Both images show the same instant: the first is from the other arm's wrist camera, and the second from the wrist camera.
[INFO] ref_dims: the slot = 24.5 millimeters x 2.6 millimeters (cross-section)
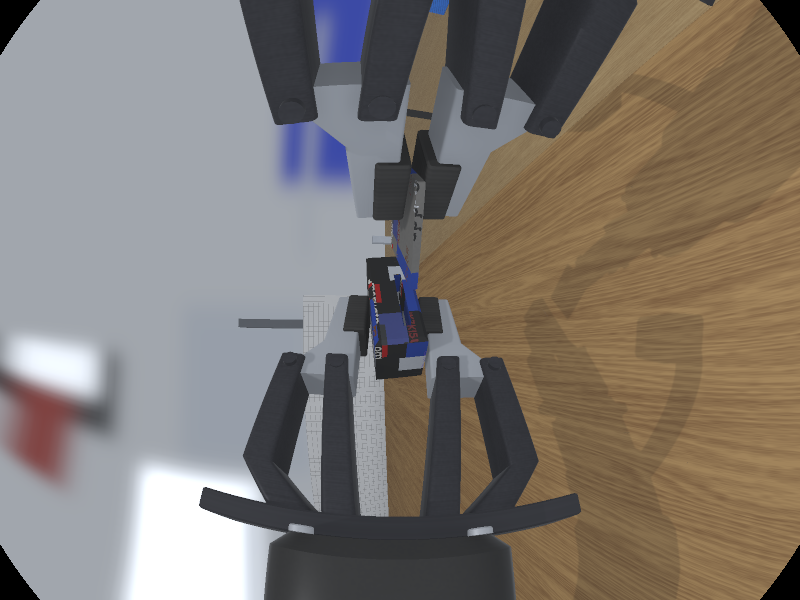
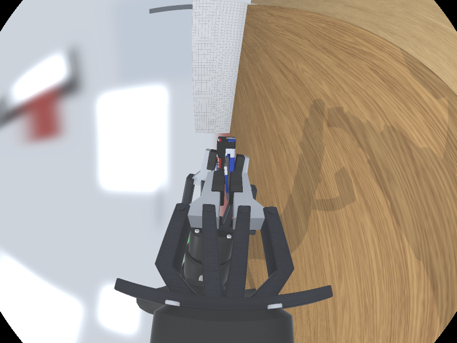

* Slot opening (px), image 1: [401, 297]
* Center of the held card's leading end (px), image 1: [402, 265]
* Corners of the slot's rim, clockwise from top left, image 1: [393, 274], [400, 273], [411, 325], [403, 325]
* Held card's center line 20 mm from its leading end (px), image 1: [405, 207]
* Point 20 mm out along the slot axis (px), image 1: [405, 249]
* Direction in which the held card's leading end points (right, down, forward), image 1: [-0.03, 0.73, 0.68]
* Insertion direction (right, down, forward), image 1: [-0.05, 0.70, 0.71]
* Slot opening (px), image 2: [228, 167]
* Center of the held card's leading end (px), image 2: [228, 169]
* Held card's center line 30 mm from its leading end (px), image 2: [226, 183]
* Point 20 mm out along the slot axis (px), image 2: [228, 175]
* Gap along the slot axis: 12 mm
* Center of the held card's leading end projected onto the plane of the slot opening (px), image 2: [228, 165]
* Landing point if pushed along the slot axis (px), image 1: [400, 293]
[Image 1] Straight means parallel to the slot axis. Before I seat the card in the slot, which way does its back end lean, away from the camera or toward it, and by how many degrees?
Away from the camera, by 2.3 degrees.
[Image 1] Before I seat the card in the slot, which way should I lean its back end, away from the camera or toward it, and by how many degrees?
Toward the camera, by 2.3 degrees.
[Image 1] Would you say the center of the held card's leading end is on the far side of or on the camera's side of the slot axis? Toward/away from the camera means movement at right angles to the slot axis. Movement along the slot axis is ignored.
Far side
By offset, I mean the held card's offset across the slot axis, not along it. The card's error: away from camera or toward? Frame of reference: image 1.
Away from the camera.
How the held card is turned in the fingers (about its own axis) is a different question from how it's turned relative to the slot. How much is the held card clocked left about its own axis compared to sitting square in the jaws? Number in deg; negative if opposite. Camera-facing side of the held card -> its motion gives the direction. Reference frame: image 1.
-5.9
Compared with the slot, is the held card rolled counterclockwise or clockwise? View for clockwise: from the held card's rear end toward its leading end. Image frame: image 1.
Counterclockwise
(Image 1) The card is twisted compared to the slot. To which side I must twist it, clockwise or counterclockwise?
Clockwise
